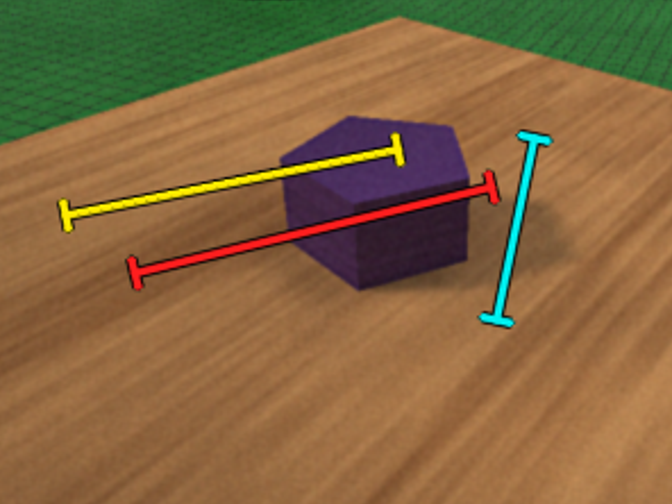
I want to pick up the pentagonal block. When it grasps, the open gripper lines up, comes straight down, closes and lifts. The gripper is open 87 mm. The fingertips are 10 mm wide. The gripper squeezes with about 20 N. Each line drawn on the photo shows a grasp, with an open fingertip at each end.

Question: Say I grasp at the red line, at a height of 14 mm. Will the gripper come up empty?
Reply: No.
